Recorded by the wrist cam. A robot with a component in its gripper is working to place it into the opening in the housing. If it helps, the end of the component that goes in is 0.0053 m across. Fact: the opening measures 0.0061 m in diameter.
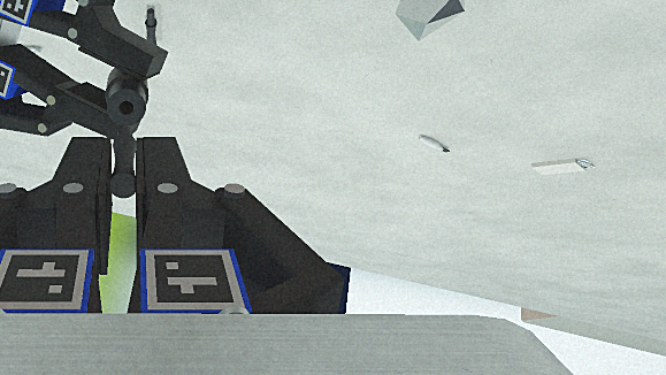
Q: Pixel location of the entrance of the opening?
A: (126, 107)
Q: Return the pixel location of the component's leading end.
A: (125, 130)
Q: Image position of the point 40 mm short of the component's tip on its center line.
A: (123, 183)
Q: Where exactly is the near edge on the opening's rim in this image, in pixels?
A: (126, 101)
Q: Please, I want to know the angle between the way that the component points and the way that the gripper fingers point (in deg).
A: 0 degrees
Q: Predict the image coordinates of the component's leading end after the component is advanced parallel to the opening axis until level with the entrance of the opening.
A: (126, 103)
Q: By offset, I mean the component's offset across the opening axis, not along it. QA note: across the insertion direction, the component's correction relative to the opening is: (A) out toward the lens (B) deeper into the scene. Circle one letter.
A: B
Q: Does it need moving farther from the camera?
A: Yes.
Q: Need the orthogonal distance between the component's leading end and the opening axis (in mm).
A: 1.8 mm
